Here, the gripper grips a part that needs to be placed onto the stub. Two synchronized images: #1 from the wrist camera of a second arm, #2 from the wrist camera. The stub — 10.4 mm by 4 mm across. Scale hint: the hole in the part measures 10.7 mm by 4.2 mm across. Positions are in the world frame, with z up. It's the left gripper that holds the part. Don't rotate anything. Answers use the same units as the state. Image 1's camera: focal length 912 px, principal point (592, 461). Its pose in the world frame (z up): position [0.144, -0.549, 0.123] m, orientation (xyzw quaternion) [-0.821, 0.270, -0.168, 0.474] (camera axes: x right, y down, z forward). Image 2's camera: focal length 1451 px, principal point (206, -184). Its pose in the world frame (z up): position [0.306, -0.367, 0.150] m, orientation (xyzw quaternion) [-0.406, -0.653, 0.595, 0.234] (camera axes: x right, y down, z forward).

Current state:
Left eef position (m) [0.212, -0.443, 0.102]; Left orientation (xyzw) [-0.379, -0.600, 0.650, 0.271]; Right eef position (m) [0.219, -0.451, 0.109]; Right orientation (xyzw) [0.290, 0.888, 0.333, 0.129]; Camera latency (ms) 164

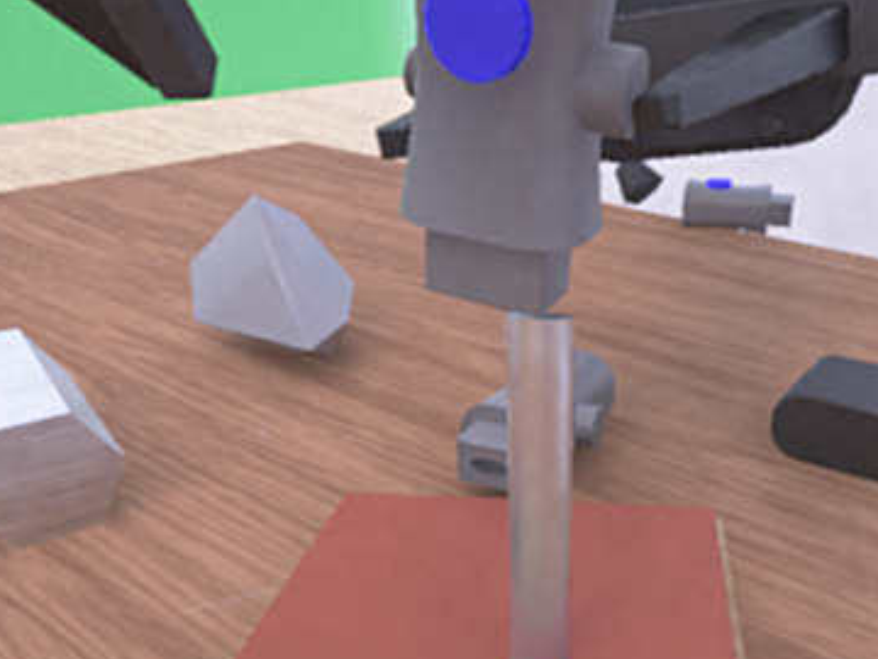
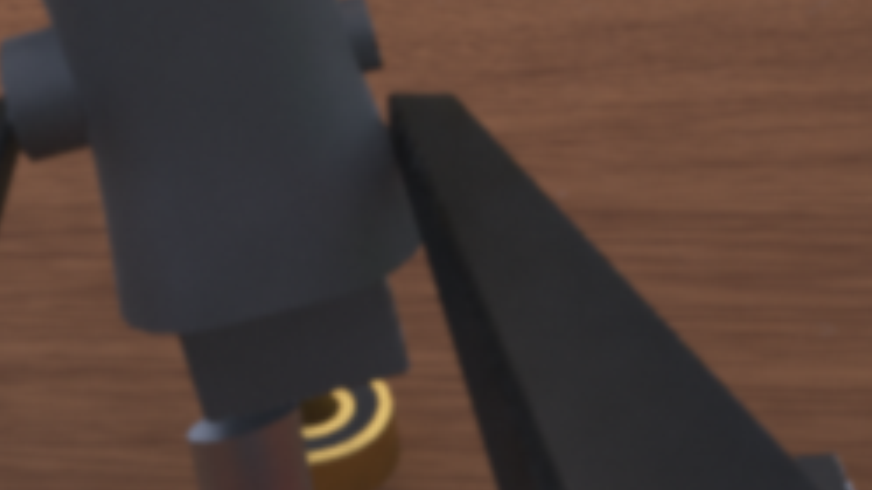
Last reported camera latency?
164 ms

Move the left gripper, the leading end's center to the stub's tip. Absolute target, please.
[0.217, -0.447, 0.098]

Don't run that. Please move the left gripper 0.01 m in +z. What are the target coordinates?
[0.212, -0.443, 0.112]
